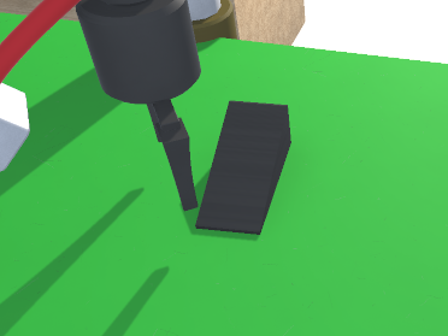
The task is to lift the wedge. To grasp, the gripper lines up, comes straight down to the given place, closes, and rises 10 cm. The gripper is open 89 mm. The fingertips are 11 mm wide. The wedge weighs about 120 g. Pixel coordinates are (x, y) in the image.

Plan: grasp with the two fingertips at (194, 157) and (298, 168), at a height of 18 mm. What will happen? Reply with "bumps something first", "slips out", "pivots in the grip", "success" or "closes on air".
success
